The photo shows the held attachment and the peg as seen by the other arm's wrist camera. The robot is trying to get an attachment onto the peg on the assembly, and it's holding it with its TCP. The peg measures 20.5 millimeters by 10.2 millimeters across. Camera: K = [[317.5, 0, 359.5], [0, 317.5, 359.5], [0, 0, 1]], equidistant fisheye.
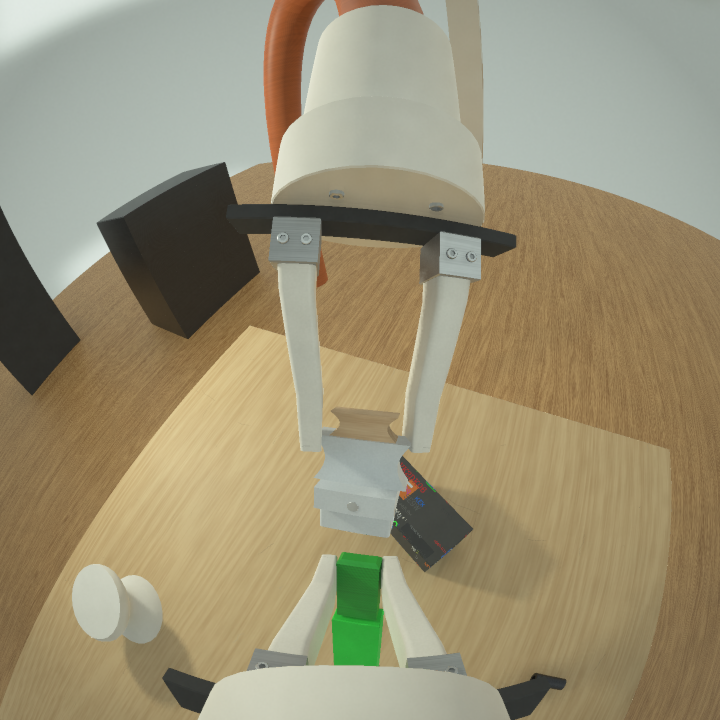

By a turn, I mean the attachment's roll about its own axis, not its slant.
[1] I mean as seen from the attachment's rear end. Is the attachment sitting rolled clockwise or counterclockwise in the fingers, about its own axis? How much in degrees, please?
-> Clockwise, 19 deg
